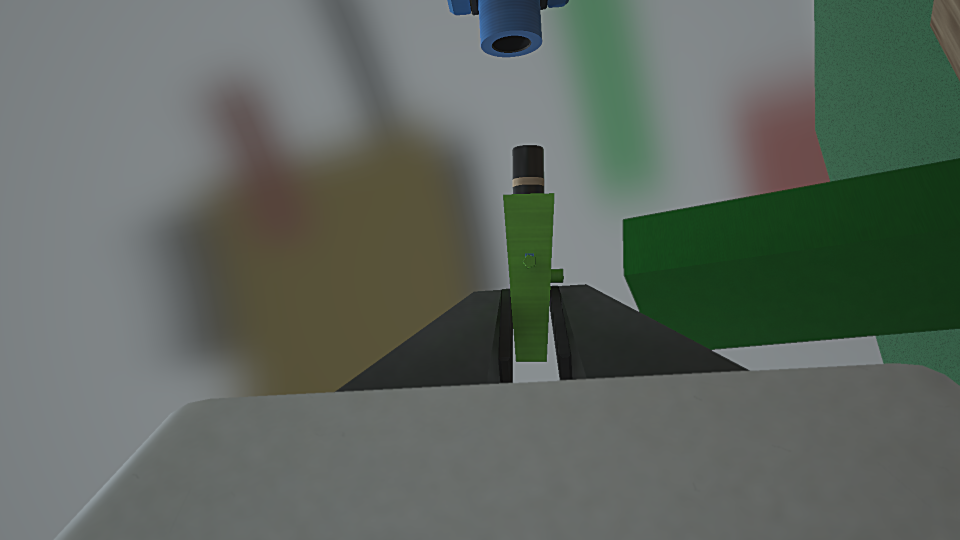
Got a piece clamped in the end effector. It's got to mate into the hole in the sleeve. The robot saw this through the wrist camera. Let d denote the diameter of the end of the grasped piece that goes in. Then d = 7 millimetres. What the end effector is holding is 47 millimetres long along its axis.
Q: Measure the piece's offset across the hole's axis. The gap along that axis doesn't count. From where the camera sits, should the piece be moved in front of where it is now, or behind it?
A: in front
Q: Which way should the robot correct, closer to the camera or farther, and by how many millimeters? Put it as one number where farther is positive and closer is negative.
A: -5.5 mm
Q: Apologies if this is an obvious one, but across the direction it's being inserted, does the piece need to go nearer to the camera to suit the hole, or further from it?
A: nearer
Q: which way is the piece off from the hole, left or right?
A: right
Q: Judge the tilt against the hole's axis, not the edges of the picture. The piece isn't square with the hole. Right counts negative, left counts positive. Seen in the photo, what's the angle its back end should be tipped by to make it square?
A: -2°
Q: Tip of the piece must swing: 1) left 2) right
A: 1
